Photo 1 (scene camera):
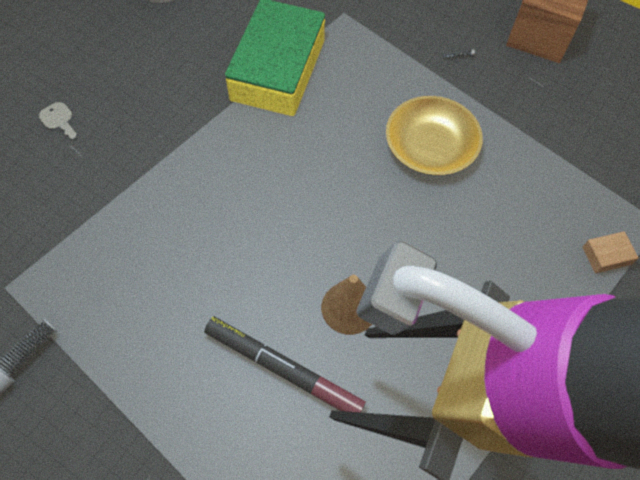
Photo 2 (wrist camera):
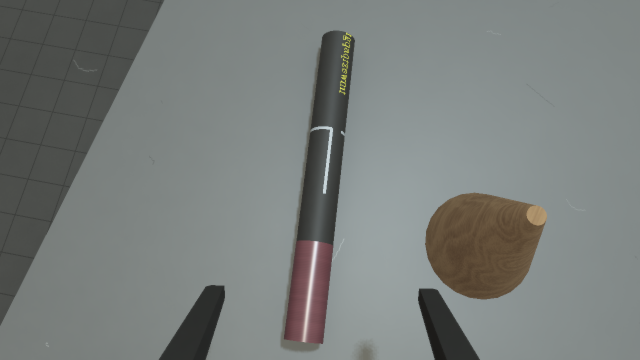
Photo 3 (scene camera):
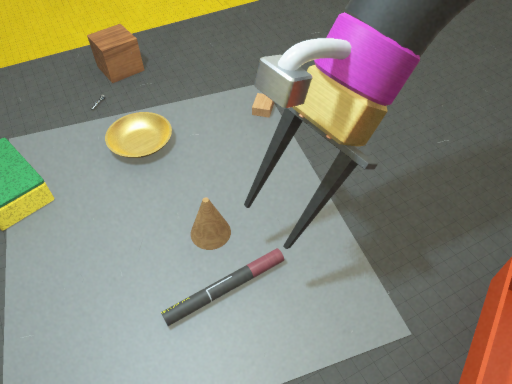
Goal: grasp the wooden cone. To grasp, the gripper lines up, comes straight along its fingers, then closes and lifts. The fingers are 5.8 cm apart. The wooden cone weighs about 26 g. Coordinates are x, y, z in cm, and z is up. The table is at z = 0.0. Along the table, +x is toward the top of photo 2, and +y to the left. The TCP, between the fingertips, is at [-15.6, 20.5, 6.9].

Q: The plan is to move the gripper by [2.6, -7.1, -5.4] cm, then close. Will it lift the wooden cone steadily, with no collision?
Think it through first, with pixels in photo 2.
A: Open fingertips: [421, 236] and [560, 238]
Their height above the table: 1.4 cm
Way in: clear.
The fingers overlap it by 2.5 cm from their tips.
Width at the pads: 3.8 cm
Once gripped, the pads press on it about 20° from head-on.
Weight: about 26 g
Center of mass: [492, 237]
The pads can hold that.
Answer: Yes

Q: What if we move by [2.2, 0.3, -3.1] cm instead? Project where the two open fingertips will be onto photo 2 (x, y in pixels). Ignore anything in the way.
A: [234, 235] and [391, 237]

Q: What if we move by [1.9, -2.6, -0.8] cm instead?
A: [313, 233] and [491, 236]

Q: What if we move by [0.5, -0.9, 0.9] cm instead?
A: [252, 270] and [455, 273]

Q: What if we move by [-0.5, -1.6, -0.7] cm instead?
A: [278, 310] and [465, 313]

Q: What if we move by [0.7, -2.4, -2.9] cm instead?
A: [307, 274] and [469, 277]

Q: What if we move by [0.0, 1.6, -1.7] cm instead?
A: [187, 294] and [362, 296]

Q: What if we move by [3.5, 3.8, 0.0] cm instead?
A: [110, 180] and [292, 182]
